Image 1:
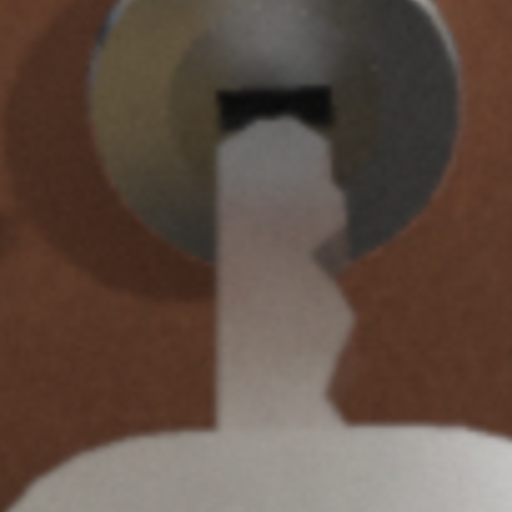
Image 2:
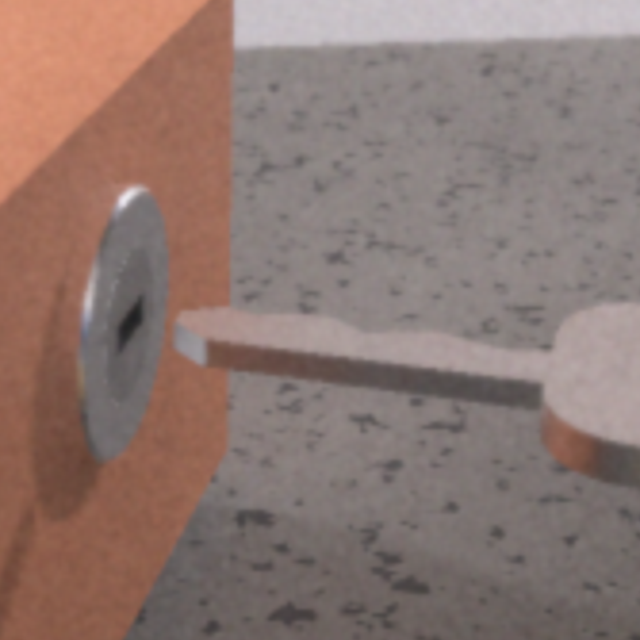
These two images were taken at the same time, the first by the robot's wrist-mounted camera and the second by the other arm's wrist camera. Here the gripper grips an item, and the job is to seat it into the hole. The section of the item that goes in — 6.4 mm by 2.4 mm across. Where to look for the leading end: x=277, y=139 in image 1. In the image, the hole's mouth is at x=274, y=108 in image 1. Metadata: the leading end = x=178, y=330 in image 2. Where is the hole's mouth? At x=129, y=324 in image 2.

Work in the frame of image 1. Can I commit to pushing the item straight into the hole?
Yes. It's lined up and straight, so guide it straight in.
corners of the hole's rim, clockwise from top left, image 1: x=216, y=89, x=331, y=84, x=333, y=127, x=219, y=132
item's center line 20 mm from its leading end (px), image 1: x=290, y=342
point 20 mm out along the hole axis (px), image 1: x=288, y=296
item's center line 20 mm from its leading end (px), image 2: x=431, y=362
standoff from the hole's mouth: 4.0 mm
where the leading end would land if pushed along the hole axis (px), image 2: x=129, y=323
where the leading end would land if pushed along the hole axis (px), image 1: x=274, y=107
